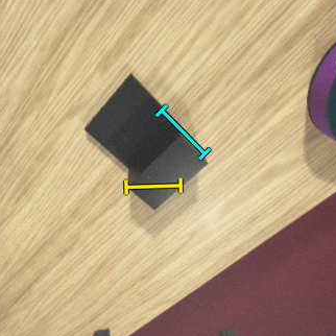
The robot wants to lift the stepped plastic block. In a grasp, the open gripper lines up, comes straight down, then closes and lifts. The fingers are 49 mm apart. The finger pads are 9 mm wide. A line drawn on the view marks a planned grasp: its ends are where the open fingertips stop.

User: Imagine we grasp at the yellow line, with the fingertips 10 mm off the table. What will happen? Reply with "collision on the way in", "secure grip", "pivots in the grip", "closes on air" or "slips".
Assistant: slips
